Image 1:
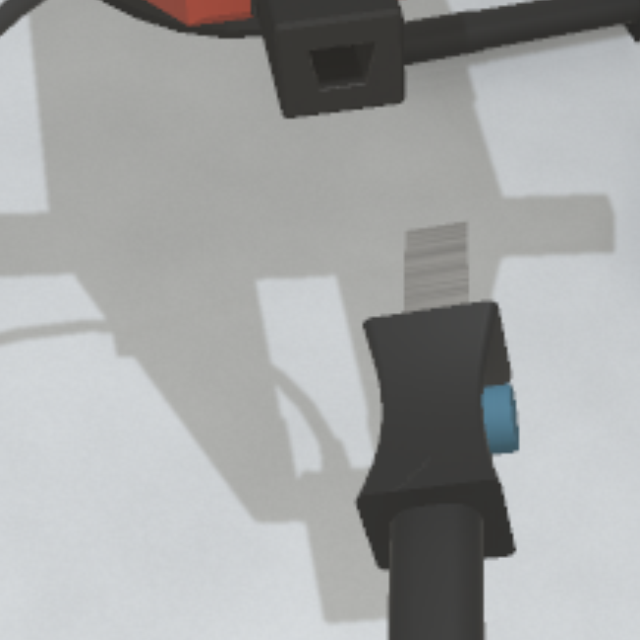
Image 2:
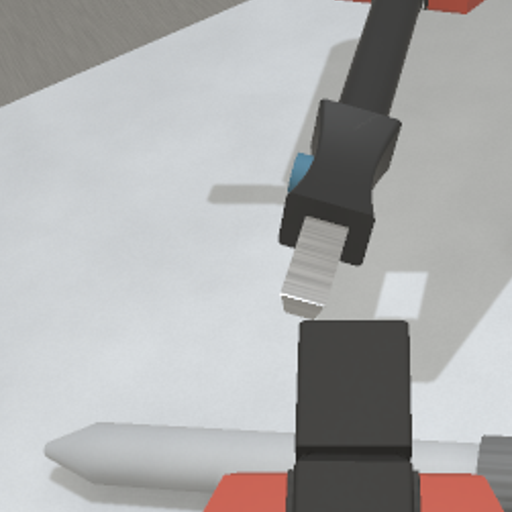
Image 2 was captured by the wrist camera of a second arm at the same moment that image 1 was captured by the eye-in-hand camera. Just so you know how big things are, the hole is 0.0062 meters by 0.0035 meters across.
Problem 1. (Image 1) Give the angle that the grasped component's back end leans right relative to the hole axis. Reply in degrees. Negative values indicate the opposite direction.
-13

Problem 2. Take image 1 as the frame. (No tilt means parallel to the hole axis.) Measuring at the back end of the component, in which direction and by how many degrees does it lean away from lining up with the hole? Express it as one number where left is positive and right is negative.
+13°

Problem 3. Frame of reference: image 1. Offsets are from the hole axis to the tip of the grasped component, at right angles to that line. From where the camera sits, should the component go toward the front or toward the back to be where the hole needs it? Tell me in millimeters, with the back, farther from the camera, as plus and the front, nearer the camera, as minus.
-12.1 mm

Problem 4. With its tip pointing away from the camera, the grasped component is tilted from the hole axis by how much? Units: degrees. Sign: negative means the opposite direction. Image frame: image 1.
-5

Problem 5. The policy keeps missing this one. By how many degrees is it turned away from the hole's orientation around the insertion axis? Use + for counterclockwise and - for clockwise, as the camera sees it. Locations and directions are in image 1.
10°

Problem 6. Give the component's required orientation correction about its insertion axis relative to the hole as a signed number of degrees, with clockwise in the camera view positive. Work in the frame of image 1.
10°
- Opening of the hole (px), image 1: (342, 67)
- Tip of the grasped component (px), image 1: (439, 239)
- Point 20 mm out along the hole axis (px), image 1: (380, 190)
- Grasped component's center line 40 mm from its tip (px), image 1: (436, 603)
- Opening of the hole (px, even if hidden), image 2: (354, 340)
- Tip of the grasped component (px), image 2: (300, 308)
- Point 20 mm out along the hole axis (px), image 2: (354, 192)
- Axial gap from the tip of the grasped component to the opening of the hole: 11.4 mm
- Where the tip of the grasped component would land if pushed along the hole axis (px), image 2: (298, 390)
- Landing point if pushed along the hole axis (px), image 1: (416, 170)

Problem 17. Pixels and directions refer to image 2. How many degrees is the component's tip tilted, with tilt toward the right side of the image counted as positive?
-12°
